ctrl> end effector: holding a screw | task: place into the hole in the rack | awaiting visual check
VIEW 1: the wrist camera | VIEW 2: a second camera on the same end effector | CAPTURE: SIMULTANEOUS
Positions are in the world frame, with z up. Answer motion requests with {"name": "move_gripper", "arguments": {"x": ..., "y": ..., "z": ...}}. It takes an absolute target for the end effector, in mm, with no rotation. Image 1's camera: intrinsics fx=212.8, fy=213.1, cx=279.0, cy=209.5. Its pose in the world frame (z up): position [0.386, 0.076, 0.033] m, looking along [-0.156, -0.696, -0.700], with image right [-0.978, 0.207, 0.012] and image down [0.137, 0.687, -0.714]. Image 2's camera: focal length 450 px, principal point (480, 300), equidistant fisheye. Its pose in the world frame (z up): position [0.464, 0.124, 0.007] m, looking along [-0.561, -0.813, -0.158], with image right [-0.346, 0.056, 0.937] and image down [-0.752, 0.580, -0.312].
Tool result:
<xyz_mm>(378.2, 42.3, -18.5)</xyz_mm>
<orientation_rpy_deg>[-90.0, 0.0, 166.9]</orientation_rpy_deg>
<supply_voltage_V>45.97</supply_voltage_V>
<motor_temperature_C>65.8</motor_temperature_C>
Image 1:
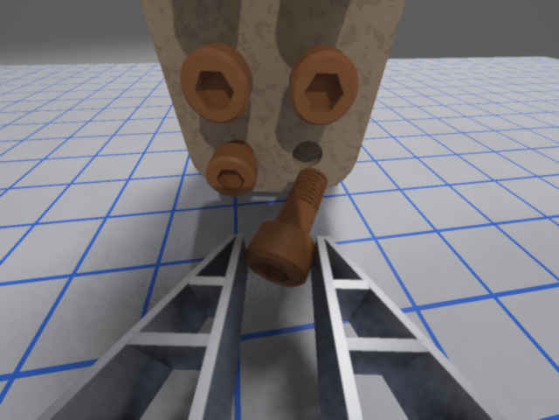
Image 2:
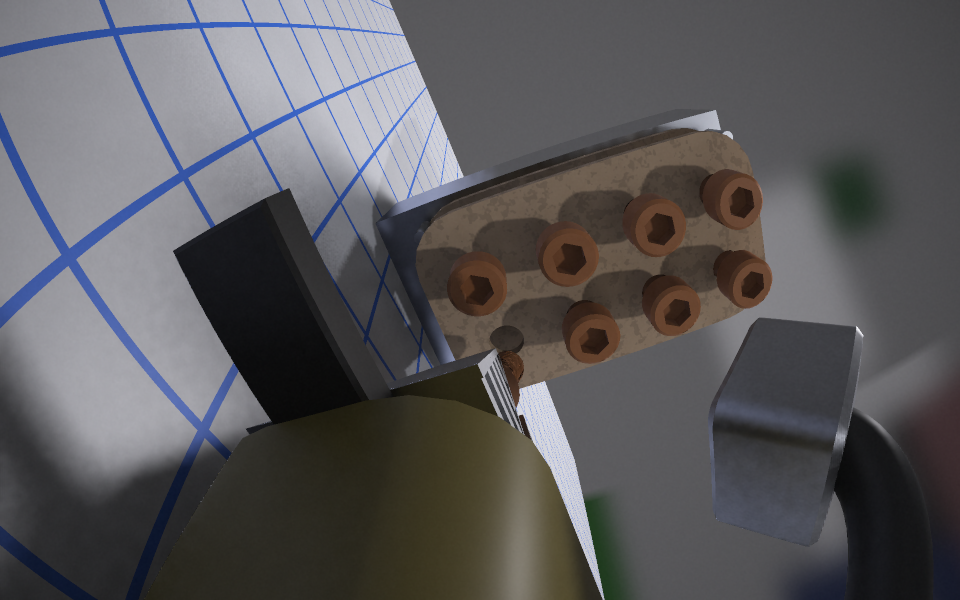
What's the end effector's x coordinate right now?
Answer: 378.2 mm

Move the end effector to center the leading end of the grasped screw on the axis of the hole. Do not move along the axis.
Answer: {"name": "move_gripper", "arguments": {"x": 379.1, "y": 42.1, "z": -18.0}}

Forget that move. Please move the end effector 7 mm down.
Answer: {"name": "move_gripper", "arguments": {"x": 378.2, "y": 42.3, "z": -25.5}}
